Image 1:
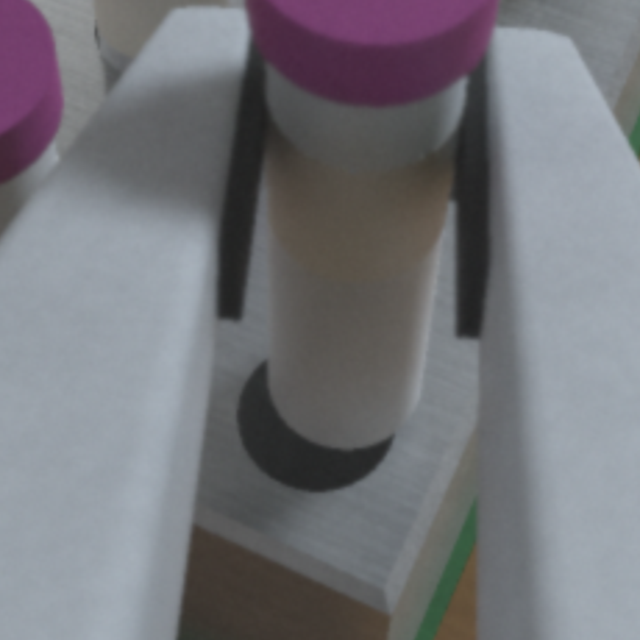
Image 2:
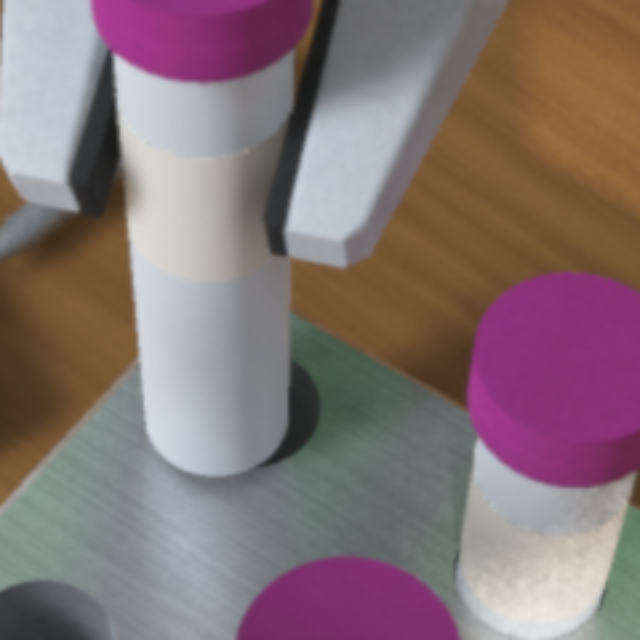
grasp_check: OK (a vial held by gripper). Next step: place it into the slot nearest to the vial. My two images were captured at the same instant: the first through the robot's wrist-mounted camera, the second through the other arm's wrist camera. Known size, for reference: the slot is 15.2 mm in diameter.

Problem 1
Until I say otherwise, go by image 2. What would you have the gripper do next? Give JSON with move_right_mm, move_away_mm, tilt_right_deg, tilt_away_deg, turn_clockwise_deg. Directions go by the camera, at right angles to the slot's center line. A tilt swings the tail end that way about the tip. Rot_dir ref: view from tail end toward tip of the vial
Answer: {"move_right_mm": 3.2, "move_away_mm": 2.4, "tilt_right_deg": 0, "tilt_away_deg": 0, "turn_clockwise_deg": 0}
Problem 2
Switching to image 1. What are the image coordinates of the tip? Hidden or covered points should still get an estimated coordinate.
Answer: (344, 381)
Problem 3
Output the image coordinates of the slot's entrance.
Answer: (317, 415)
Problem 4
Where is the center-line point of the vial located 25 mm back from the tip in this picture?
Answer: (353, 250)
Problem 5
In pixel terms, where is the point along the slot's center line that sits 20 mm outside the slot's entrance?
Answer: (321, 316)
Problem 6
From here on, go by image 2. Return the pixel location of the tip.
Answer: (217, 421)
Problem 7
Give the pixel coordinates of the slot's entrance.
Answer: (247, 406)
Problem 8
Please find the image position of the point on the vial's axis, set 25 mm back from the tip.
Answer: (212, 271)
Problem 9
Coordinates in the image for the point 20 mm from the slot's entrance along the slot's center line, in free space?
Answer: (246, 289)
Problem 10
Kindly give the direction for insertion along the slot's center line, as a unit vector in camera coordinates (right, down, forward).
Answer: [-0.03, 0.57, 0.82]
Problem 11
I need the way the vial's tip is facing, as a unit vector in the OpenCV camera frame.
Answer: [-0.03, 0.57, 0.82]
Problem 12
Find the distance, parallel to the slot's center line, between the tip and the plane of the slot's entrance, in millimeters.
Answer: 1.0 mm
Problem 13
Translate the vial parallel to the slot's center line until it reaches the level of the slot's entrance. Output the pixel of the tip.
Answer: (217, 426)
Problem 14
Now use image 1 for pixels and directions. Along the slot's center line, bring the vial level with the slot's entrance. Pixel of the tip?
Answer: (344, 386)
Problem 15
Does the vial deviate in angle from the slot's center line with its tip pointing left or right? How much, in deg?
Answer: 0 degrees
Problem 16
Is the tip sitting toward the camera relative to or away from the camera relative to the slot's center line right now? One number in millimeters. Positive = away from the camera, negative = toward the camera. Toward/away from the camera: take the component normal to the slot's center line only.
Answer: 3.2
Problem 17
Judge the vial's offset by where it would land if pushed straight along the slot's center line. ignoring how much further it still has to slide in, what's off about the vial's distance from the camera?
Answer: it's too far
